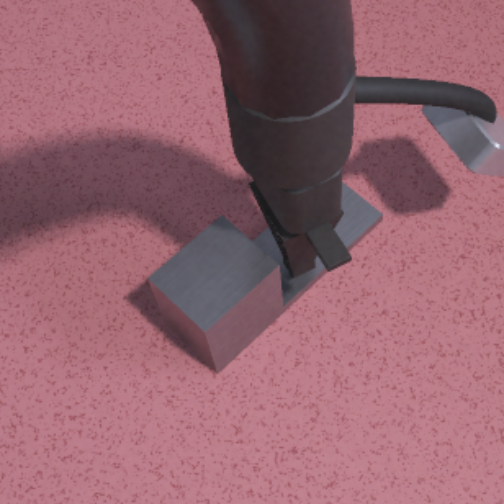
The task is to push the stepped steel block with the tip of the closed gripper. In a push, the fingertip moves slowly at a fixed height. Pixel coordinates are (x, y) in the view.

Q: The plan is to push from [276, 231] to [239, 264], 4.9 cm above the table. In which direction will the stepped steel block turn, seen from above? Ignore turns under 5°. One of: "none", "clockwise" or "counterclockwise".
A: none
